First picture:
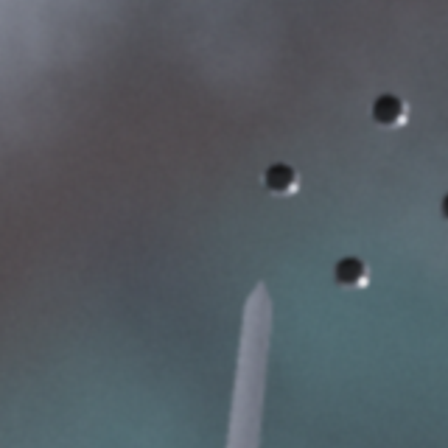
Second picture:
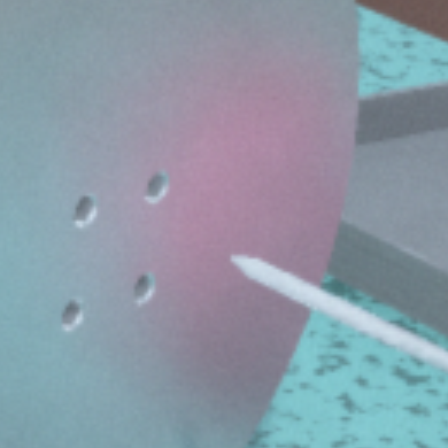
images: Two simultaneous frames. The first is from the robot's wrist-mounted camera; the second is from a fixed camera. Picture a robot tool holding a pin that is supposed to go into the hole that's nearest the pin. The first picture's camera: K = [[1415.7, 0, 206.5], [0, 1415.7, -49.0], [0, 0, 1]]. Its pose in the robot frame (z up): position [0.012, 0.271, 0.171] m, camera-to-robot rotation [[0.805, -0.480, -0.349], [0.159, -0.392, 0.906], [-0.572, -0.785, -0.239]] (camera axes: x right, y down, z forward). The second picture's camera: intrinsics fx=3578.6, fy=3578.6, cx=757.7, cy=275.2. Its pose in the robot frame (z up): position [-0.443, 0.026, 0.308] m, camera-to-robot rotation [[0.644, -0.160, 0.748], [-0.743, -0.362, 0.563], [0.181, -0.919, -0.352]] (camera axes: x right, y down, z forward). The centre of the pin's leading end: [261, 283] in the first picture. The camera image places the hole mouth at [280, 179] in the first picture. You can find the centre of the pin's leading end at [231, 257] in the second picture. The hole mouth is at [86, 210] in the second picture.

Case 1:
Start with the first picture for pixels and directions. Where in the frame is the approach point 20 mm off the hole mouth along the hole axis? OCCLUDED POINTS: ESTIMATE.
[287, 245]
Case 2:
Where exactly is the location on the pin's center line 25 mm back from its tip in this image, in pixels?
[246, 414]
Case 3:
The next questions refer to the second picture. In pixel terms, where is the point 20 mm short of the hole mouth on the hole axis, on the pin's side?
[180, 248]
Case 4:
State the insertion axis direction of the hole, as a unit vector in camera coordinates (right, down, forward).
[-0.85, -0.32, 0.41]
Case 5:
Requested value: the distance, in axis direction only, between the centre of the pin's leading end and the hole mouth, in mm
31.9 mm
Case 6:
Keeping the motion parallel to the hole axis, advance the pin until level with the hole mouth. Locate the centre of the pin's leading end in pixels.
[78, 195]
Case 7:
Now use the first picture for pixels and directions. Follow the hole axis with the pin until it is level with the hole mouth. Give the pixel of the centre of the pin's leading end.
[253, 171]
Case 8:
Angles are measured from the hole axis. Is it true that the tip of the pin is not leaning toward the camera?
No
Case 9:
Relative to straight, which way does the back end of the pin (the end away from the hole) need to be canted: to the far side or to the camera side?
Camera side
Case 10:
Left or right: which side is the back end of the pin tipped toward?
Left
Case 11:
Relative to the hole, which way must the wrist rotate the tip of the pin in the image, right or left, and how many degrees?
Left, 6 degrees
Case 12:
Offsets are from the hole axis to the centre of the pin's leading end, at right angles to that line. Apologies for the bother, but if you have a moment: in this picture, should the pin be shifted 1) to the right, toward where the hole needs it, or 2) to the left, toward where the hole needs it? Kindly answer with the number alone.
1
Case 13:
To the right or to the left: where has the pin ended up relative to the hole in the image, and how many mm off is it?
To the left, 3.8 mm
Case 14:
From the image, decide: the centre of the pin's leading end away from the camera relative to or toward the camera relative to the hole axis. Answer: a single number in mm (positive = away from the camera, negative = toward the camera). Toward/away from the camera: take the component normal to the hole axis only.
-1.6
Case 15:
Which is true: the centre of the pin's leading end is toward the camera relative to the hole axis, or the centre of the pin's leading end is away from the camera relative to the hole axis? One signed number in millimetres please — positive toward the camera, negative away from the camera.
1.6
